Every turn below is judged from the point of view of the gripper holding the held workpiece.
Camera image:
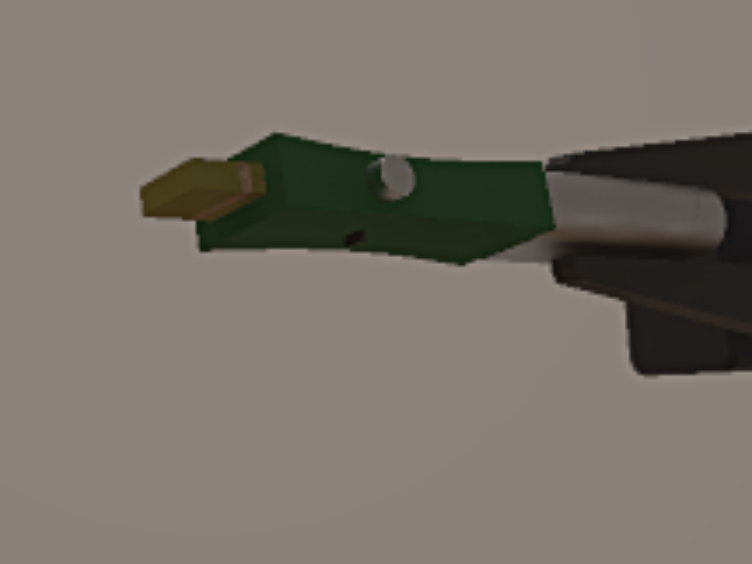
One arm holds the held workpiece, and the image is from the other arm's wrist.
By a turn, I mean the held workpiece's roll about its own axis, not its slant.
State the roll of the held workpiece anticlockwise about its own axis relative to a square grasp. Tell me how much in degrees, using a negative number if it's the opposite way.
-10
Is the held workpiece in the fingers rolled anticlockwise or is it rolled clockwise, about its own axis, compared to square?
Clockwise
